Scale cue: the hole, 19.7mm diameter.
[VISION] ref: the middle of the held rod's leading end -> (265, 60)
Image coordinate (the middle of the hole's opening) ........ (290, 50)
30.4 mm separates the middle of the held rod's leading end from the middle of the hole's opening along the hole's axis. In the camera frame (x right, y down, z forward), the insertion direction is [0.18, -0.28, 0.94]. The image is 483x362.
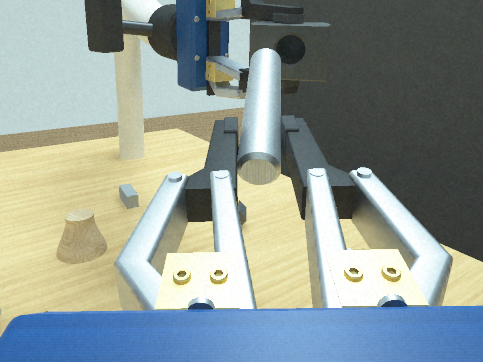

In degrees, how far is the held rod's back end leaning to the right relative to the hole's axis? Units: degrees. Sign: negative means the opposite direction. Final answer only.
4
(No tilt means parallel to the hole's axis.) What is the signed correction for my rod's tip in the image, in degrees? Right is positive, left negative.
4°
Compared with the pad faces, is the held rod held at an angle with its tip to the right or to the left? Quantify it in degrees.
right, 6°
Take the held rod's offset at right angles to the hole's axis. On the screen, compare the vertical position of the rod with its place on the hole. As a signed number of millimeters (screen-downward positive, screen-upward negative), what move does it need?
-4 mm
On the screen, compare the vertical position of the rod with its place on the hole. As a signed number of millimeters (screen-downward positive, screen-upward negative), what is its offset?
+4 mm
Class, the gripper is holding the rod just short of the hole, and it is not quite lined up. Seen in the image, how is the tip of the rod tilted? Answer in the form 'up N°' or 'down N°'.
up 19°
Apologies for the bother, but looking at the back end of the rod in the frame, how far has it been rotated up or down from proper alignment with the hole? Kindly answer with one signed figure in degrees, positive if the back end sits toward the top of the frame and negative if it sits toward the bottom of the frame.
-19°
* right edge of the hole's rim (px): (305, 50)
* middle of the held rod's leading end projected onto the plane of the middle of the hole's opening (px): (270, 55)
